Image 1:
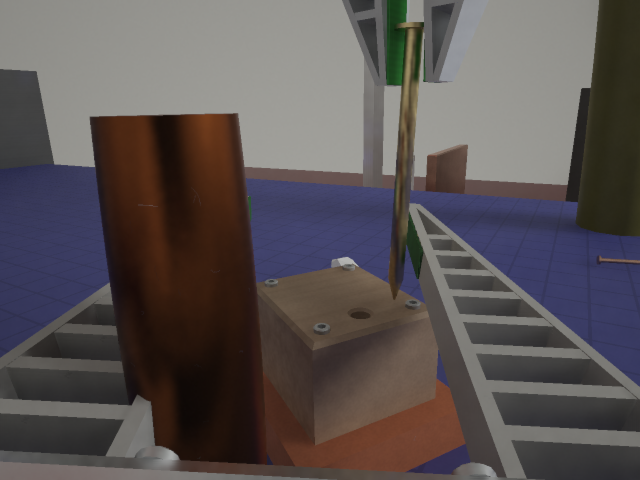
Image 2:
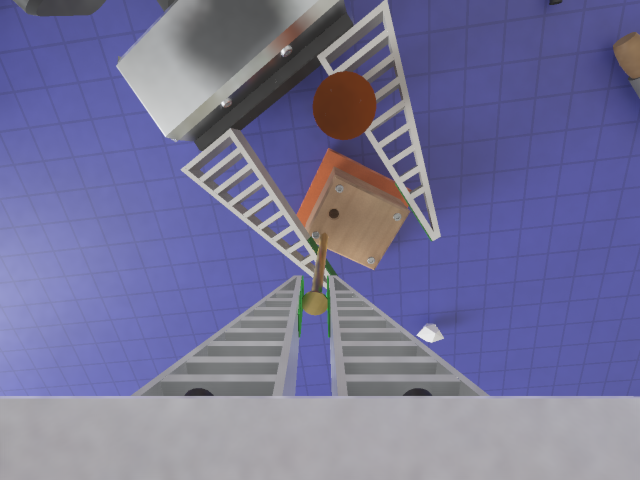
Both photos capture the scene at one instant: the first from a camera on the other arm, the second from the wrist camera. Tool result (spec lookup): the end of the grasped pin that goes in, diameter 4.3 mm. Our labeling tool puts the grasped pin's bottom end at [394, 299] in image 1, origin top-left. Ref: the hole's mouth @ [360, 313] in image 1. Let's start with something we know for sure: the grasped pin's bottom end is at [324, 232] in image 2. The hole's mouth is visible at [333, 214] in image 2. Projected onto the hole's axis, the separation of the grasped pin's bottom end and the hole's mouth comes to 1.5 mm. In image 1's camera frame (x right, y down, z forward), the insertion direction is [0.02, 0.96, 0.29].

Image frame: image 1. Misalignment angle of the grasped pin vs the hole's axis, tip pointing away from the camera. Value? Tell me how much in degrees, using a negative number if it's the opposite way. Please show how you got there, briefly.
If it were straight, the grasped pin would be seen about 66° from end-on
It's seen about 65° from end-on
Its back end leans 66 - 65 = 1° closer to the camera, so its tip points farther from the camera
Final answer: 1

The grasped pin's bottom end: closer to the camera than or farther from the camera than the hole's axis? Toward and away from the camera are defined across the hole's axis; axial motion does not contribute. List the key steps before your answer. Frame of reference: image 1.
Image 1: tip at [394, 299], hole at [360, 313]
Image 2: tip at [324, 232], hole at [333, 214]
Let g be the gap along the axis, d the offset away from image 1's camera, and s the offset to the right in image 1
s ≈ 9.4 mm
In image 1 it looks 4.2 mm out along the axis: 0.9 g + 0.44 d - 0.02 s = 4.2
In image 2 it looks 10.2 mm out along the axis: 0.29 g + 0.87 d + 0.4 s = 10.2
Solving: g = 1.5 mm, d = 6.9 mm
Final answer: farther

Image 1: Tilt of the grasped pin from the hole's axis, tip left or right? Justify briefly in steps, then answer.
Tip at [394, 299]
50 mm back along its center line: [407, 120]
If it were straight, that would be at [399, 120]
The difference has a component of 7.7 px right
At about 3.96 px/mm, that's 7.7 / 3.96 = 1.9 mm
Its back end leans asin(1.9 / 50) = 2° that way, so its tip points left
Final answer: left
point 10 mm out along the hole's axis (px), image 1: [360, 279]
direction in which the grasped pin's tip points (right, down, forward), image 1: [-0.02, 0.95, 0.31]
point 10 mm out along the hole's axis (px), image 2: [334, 219]
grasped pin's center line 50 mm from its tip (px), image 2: [318, 274]
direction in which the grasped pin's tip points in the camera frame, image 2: [0.06, -0.37, 0.93]
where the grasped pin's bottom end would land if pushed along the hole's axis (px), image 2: [324, 232]
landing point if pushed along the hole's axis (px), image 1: [394, 304]
